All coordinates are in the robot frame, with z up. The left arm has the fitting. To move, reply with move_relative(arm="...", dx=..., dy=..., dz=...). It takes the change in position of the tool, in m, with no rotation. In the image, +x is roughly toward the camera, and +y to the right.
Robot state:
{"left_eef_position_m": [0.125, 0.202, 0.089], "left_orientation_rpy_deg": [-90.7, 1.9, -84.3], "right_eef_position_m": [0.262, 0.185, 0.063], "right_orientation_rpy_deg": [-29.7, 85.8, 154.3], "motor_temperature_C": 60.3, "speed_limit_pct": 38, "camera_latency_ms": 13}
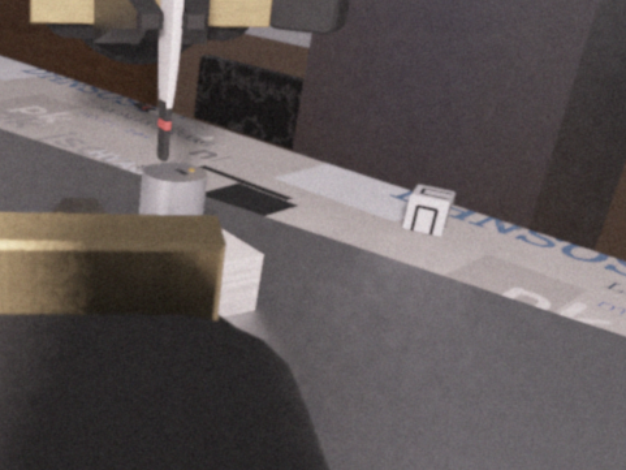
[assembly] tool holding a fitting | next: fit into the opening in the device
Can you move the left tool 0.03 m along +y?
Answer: move_relative(arm="left", dx=0.000, dy=0.030, dz=0.000)
